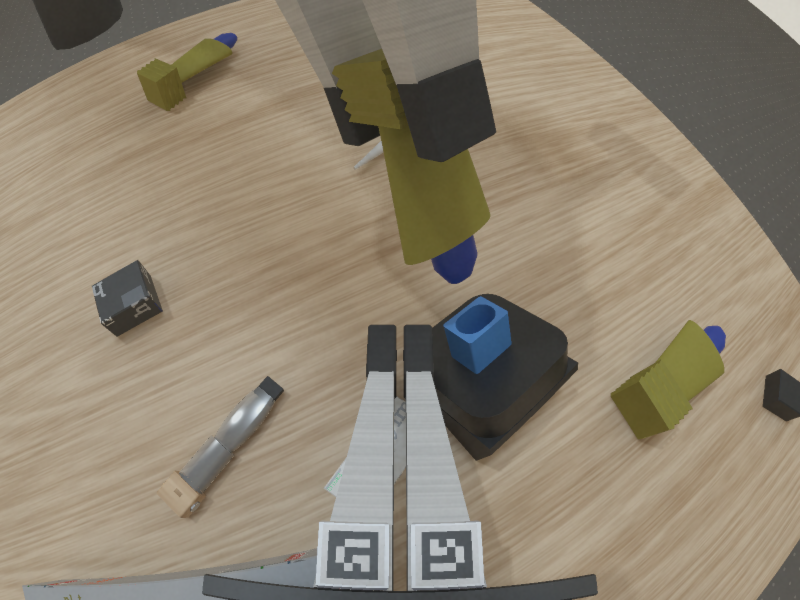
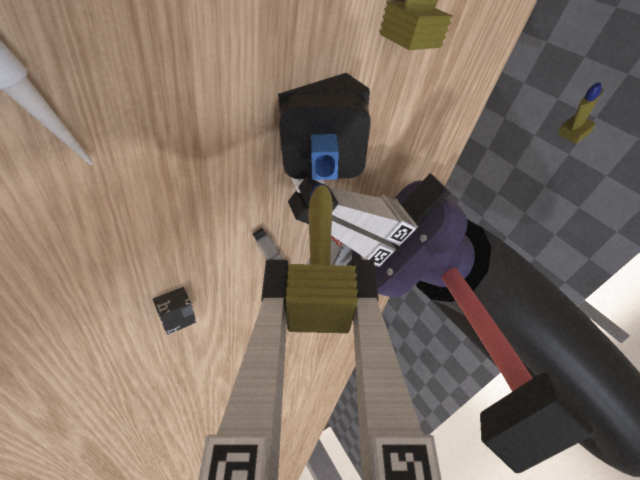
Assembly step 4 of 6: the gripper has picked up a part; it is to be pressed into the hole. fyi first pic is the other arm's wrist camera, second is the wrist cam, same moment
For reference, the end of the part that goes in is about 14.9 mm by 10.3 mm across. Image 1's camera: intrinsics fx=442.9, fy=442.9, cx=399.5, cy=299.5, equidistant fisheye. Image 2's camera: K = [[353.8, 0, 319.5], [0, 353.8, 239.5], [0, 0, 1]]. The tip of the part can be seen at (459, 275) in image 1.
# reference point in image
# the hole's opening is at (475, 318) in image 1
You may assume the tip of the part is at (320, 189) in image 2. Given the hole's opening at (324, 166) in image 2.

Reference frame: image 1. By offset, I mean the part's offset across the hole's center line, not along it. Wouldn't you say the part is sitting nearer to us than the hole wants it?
No

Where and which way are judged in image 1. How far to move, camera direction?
2.2 mm toward the camera.

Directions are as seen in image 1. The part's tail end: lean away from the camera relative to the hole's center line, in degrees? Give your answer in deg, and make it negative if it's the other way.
1

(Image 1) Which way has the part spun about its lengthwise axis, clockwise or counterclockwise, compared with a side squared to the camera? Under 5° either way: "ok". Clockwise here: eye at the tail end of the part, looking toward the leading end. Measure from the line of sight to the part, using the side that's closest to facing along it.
Counterclockwise

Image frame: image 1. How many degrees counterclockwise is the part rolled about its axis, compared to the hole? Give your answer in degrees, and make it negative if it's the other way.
-3

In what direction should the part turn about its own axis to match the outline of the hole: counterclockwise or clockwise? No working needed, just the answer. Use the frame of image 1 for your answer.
Counterclockwise
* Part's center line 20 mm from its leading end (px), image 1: (445, 221)
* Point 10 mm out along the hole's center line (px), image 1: (471, 296)
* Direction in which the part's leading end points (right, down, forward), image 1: [0.28, 0.75, 0.60]
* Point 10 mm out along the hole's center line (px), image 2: (325, 178)
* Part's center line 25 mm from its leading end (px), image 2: (320, 227)
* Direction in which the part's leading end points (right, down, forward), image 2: [0.00, -0.77, 0.64]
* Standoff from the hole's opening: 17.6 mm
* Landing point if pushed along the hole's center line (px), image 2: (319, 167)
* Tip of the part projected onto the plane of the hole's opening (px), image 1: (468, 315)
